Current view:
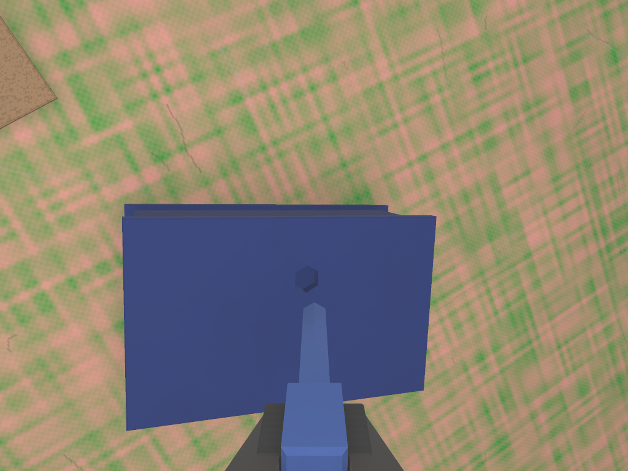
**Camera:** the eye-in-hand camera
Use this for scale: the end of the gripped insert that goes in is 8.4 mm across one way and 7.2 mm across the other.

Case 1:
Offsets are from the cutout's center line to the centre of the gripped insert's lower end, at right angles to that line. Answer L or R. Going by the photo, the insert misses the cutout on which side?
L
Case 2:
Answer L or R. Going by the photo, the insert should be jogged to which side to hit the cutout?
R
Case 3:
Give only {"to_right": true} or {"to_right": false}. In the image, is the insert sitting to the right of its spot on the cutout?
{"to_right": false}
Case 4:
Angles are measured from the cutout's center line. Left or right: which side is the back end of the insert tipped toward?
Left
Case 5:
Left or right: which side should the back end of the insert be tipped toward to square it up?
Right
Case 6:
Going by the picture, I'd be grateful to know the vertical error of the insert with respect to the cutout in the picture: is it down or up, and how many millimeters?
Down, 9.4 mm
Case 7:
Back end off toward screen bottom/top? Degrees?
Toward screen bottom, 2°
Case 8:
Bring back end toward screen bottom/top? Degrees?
Toward screen top, 2°
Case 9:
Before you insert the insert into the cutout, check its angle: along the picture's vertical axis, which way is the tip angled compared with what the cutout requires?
Up
